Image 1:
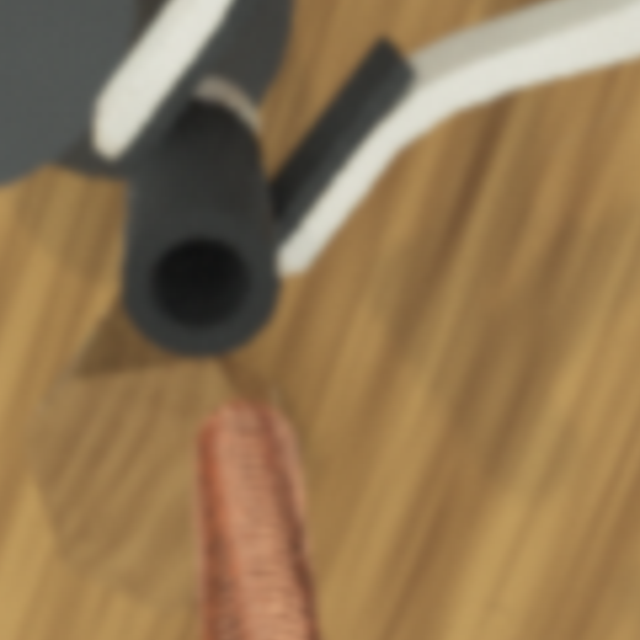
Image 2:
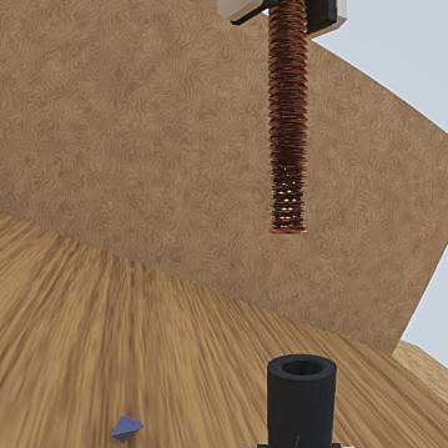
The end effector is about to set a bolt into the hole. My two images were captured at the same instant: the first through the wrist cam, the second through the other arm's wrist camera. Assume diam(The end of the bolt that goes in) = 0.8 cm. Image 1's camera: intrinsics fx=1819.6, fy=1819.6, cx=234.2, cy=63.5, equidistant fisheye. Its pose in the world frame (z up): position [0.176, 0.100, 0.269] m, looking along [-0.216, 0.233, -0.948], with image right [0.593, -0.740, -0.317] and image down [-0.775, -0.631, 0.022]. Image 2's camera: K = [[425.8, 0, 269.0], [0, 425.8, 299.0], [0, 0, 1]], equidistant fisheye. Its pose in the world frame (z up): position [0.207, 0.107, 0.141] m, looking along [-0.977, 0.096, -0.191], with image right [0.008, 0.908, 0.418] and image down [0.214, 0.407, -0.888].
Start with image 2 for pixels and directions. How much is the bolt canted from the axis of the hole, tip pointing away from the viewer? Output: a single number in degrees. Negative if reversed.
0
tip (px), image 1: (244, 443)
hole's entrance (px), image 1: (200, 285)
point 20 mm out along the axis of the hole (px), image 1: (204, 380)
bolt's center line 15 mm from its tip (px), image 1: (252, 542)
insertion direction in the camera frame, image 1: [-0.03, -0.27, 0.96]
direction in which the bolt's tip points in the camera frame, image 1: [-0.03, -0.27, 0.96]
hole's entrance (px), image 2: (302, 366)
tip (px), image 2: (287, 232)
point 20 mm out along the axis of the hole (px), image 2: (304, 272)
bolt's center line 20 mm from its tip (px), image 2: (287, 131)
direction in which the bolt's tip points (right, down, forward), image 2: [0.00, 0.97, 0.23]
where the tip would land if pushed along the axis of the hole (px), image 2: (286, 366)
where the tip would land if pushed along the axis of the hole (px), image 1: (233, 301)
